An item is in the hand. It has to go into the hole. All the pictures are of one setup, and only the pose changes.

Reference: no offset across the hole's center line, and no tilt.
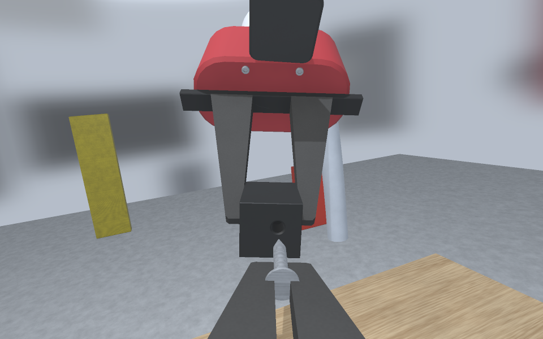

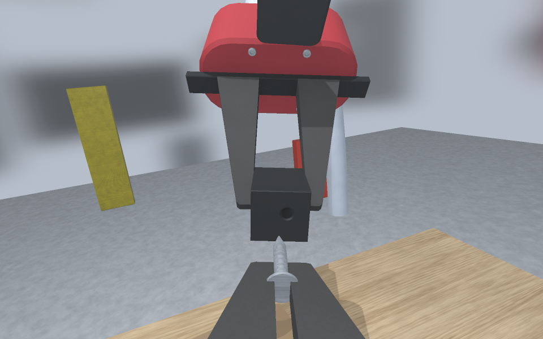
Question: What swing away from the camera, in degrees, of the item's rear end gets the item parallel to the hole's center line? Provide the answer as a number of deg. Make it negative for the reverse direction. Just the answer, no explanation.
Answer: 0.0
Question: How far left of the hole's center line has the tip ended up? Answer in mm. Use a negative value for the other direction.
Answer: 4
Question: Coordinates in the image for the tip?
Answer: [278, 236]

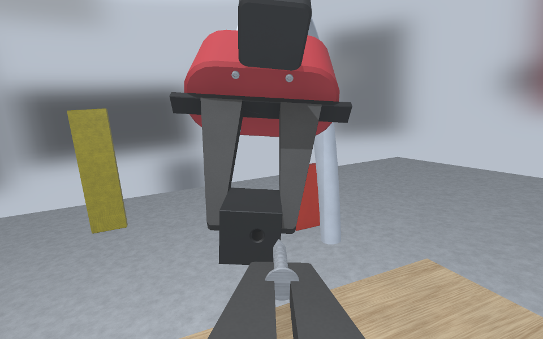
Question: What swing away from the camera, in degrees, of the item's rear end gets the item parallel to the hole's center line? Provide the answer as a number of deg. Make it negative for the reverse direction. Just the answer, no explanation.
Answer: 0.0
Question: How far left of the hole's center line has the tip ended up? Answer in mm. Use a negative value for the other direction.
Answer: -8
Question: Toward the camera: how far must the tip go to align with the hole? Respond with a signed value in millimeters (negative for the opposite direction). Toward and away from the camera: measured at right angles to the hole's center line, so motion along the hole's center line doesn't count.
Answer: -4
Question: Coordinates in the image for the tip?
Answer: [278, 240]

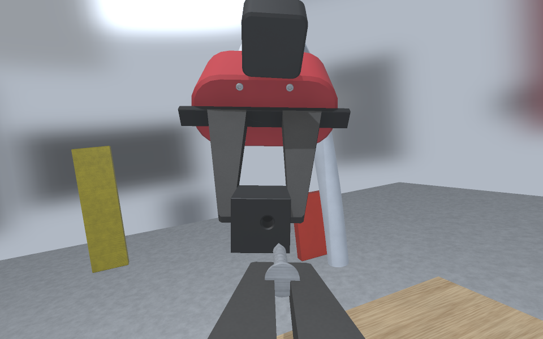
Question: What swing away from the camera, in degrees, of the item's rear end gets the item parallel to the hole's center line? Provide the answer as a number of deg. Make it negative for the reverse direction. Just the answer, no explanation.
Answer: 0.0
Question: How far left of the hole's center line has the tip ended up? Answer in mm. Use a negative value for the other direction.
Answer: -4
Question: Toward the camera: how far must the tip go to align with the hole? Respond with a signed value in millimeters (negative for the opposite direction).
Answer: 4
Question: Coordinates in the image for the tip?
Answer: [278, 244]

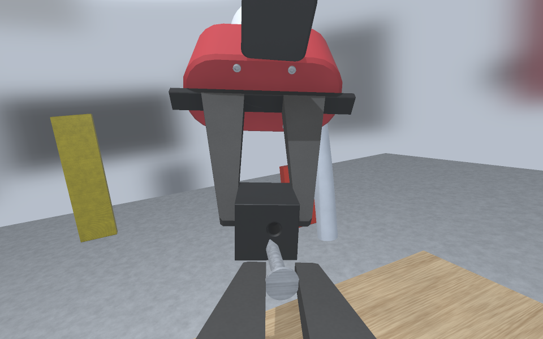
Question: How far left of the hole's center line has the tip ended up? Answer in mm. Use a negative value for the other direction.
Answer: 2
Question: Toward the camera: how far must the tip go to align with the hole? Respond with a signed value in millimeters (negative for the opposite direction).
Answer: 0
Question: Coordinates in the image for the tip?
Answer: [270, 240]

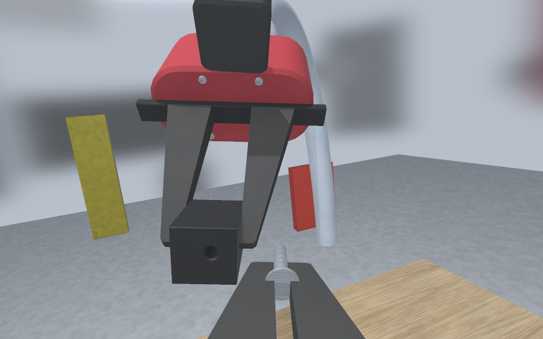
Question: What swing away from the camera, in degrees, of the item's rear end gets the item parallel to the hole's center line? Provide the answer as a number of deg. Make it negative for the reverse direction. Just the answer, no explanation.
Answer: 0.0
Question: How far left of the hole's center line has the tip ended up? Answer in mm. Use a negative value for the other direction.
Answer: -24
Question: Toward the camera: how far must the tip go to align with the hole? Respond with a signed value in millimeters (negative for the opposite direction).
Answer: -11
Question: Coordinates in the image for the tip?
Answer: [278, 240]
